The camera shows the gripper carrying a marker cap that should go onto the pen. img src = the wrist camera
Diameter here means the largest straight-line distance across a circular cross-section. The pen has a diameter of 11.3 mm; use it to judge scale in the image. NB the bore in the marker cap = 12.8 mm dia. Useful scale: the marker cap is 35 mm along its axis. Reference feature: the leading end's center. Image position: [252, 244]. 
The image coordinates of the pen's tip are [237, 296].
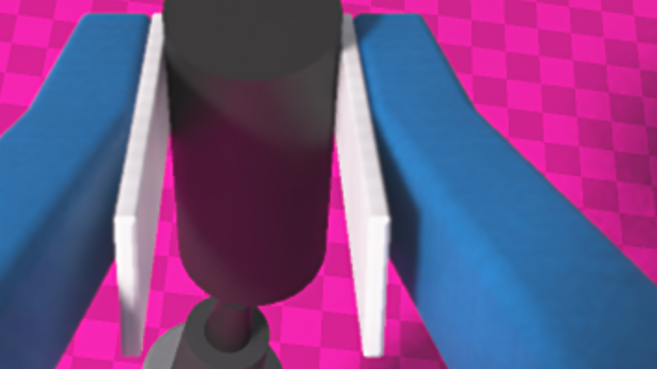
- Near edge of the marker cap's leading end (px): [235, 306]
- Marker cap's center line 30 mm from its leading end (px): [252, 53]
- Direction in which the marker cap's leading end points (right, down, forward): [0.00, 0.64, 0.77]
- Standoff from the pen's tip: 14.5 mm
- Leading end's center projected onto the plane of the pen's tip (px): [233, 313]
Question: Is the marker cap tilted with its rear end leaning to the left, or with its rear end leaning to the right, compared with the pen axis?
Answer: Left
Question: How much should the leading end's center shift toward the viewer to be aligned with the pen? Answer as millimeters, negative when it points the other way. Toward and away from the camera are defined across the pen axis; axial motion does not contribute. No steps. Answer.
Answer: -2.3
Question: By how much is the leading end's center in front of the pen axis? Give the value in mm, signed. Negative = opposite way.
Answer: 2.3
